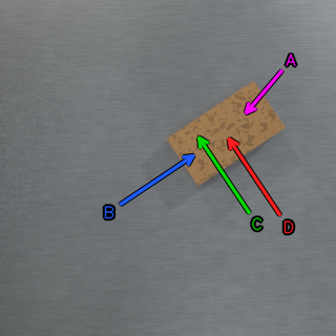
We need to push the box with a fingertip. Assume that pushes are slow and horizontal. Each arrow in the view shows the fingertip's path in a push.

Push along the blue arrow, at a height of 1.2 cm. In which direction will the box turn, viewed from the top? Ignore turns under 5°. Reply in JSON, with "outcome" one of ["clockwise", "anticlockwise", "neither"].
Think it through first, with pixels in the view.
The push goes from (121, 204) to (192, 156).
In the view, it goes mostly right.
The center of mass is at (225, 133).
The push's line passes through the center of mass.
Pushing right, through the center of mass, slides it with almost no turn.
Answer: {"outcome": "neither"}
